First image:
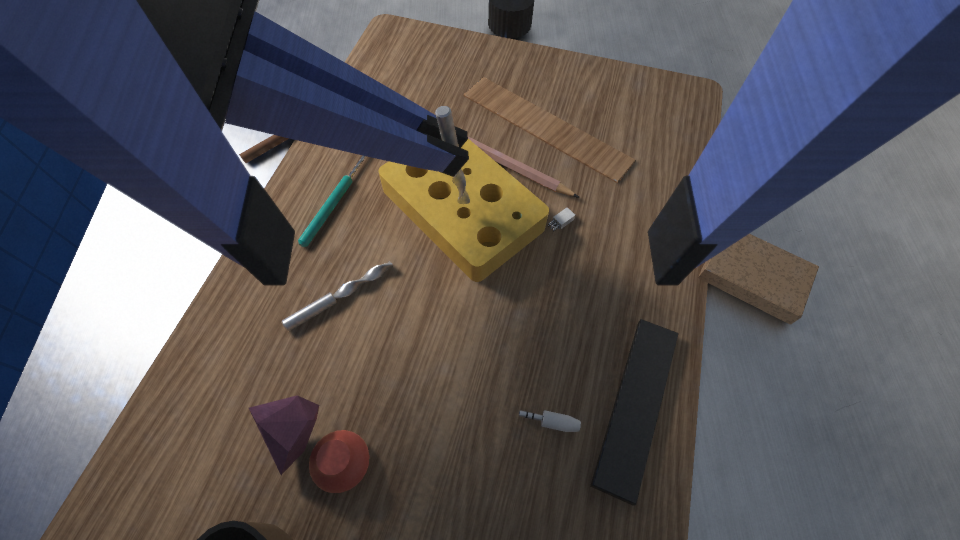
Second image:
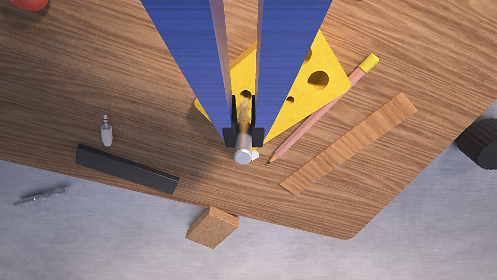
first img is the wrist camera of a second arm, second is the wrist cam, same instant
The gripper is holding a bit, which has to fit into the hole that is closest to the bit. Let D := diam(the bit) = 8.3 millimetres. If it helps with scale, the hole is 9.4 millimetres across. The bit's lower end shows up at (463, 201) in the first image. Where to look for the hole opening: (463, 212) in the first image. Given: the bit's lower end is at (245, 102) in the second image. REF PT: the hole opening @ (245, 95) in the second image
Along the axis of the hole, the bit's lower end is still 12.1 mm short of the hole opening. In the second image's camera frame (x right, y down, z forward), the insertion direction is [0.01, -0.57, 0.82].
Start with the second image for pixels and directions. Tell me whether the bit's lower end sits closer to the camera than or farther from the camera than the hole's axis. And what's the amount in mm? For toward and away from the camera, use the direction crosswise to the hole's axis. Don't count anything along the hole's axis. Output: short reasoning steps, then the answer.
The second image: leading end at (245, 102), hole at (245, 95)
The first image: leading end at (463, 201), hole at (463, 212)
Let g be the gap along the axis, d the offset away from the second image's camera, and s the offset to the right in the second image
s ≈ -0.1 mm
In the second image it looks 5.2 mm out along the axis: 0.41 g + 0.91 d = 5.2
In the first image it looks 6.9 mm out along the axis: 0.58 g - 0.04 d + 0.81 s = 6.9
Solving: g = 12.1 mm, d = 0.3 mm
Answer: Farther, 0.3 mm
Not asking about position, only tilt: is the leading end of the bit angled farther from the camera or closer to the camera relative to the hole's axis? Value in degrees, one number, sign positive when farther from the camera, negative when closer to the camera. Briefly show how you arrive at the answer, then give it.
If it were straight, the bit would be seen about 26° from end-on
It's seen about 19° from end-on
Its back end leans 26 - 19 = 7° closer to the camera, so its leading end points farther from the camera
Answer: +7
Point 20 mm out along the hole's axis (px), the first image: (463, 194)
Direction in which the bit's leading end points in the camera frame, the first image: [0.11, 0.48, 0.87]
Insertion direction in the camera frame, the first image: [-0.01, 0.48, 0.88]
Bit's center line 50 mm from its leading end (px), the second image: (244, 131)
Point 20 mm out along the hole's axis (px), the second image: (245, 107)
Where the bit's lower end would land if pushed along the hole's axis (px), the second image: (245, 96)
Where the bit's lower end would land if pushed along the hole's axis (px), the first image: (464, 212)
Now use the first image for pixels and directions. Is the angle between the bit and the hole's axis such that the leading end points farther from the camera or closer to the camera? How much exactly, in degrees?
Closer, 1°
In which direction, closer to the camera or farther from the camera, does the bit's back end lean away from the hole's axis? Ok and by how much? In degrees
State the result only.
Farther, 1°
